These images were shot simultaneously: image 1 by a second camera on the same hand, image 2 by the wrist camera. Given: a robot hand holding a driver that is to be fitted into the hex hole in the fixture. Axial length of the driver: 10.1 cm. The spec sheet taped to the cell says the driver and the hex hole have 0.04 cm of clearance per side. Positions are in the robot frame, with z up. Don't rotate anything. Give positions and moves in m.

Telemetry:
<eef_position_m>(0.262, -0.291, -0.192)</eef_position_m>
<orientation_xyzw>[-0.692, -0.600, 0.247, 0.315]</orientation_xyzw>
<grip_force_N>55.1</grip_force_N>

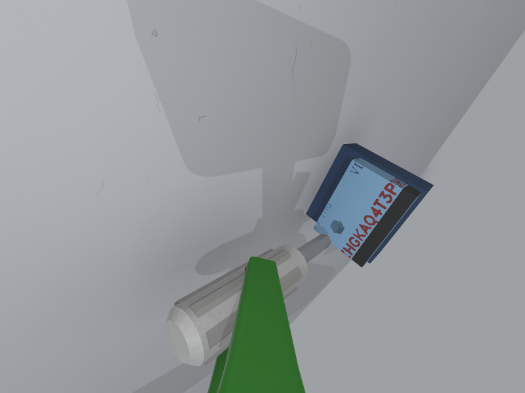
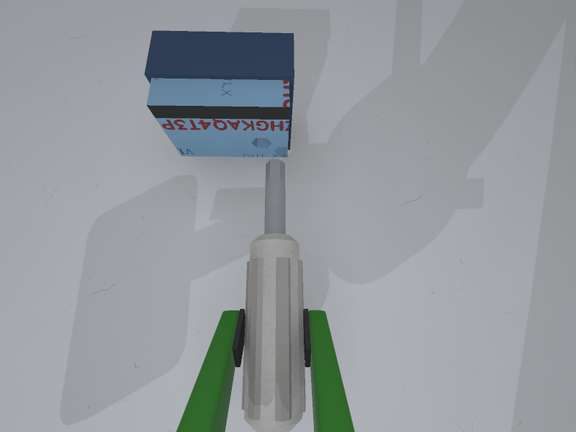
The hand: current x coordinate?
0.262 m
